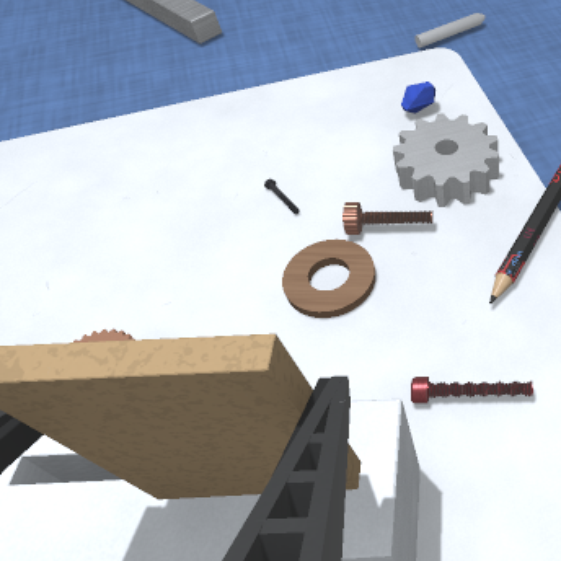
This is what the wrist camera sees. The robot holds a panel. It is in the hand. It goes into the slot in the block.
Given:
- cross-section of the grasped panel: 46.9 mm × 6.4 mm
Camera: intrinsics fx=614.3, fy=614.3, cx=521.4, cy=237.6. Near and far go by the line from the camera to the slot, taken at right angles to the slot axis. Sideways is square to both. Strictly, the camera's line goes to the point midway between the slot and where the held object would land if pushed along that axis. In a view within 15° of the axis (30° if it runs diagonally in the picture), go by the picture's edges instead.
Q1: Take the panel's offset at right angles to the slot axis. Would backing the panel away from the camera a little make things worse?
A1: No
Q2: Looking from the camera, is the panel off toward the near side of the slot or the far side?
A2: Near side
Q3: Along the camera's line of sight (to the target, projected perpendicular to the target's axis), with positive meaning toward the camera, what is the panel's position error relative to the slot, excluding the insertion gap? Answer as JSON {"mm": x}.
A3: {"mm": 34.8}
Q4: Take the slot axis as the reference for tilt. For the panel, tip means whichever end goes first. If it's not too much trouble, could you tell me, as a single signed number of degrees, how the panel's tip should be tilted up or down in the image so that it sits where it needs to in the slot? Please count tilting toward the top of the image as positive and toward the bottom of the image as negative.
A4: -3°
